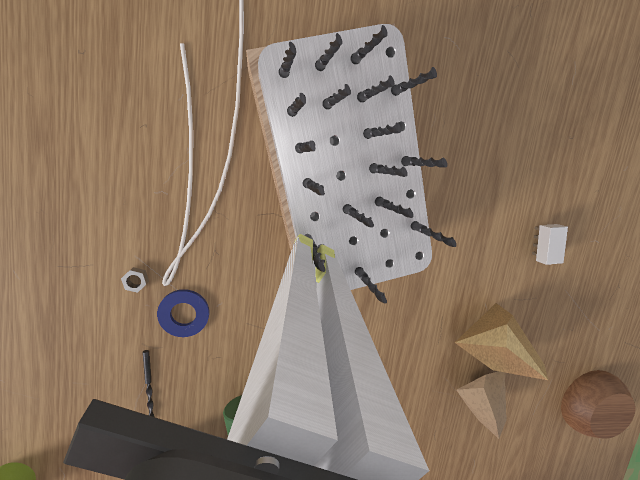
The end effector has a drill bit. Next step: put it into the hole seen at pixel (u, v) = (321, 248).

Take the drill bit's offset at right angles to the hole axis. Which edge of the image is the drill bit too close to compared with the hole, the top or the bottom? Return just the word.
top
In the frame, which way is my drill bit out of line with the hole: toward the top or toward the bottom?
top
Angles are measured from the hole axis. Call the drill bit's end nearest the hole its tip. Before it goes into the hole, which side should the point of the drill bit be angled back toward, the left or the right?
It should be angled back toward the left.
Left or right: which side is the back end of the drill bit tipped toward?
Left
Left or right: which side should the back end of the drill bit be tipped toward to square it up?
Right
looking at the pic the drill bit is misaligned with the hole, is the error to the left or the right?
to the left
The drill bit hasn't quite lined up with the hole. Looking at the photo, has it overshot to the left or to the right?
It has overshot to the left.
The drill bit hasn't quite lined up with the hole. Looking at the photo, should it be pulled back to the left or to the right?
It should be pulled back to the right.
